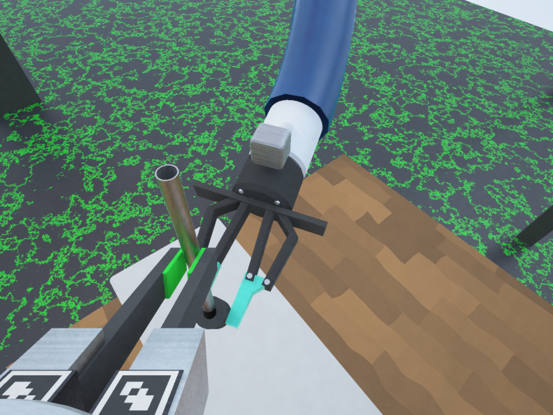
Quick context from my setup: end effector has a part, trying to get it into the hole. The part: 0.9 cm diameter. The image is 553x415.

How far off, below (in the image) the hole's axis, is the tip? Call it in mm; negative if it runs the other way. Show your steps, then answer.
Tip at [208, 306], hole at [209, 312]
Gap along the axis ≈ 6.2 mm
Pushed straight in, it lands at [210, 306]
Its miss has a component of 5.6 px toward the top of the picture
Scale that way ≈ 1.42 px/mm
Offset = 5.6 / 1.42 = 3.9 mm
So: -3.9
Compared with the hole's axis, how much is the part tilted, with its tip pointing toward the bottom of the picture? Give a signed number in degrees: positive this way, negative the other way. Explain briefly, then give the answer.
Tip at [208, 306]
50 mm back along its center line: [199, 274]
If it were straight, that would be at [191, 300]
The difference has a component of 26.4 px toward the top of the picture
At about 1.74 px/mm, that's 26.4 / 1.74 = 15.2 mm
Its tail end leans asin(15.2 / 50) = 18° that way, so its tip points toward the bottom of the picture
So: 18
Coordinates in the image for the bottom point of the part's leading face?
[208, 312]
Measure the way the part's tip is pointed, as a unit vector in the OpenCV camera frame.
[-0.05, 0.62, 0.78]
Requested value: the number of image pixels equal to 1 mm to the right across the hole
1.4
